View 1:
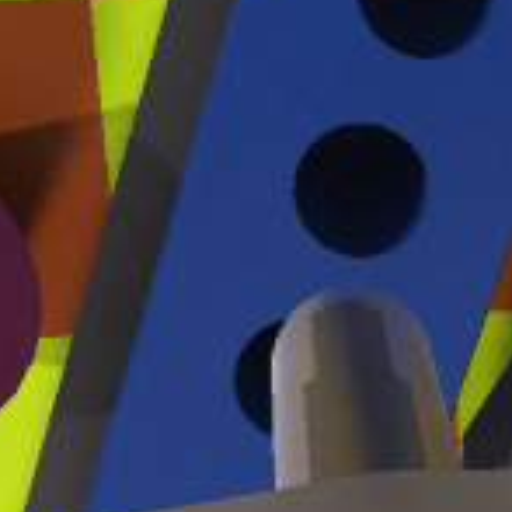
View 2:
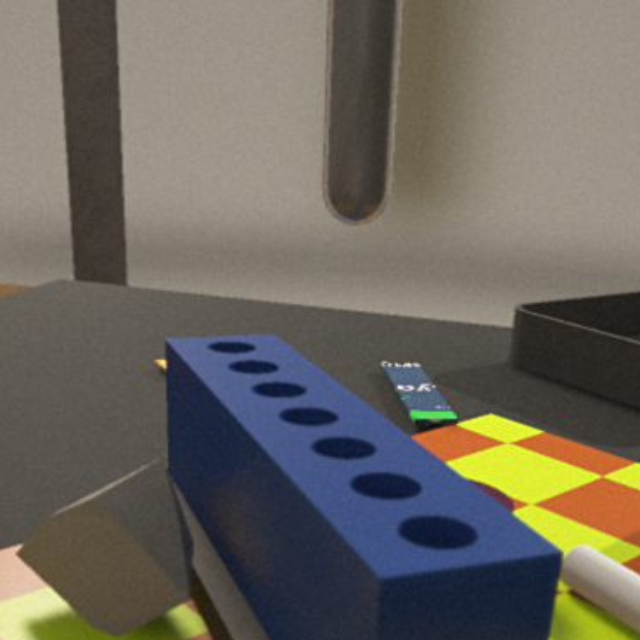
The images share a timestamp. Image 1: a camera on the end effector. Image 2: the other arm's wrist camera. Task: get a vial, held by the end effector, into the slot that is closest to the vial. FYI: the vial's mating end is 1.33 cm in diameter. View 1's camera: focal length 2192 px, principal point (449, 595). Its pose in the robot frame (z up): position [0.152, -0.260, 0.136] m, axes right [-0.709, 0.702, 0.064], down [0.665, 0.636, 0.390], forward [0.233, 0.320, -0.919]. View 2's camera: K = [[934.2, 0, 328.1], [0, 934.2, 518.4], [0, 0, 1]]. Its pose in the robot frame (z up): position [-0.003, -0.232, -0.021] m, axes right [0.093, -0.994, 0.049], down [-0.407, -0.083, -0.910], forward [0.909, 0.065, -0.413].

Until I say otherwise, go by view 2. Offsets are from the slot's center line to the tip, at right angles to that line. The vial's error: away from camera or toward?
Away from the camera.

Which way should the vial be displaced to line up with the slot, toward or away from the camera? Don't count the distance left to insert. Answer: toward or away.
toward
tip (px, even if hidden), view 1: (349, 344)
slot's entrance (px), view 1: (361, 191)
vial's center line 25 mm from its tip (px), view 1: (363, 440)
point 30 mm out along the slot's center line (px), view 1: (370, 263)
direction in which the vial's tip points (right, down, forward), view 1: [-0.08, -0.39, 0.92]
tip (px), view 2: (354, 224)
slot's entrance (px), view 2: (343, 447)
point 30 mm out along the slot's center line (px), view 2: (352, 305)
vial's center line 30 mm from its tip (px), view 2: (362, 52)
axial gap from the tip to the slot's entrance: 44.9 mm
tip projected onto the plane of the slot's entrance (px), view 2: (342, 441)
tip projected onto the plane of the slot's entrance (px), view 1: (339, 221)
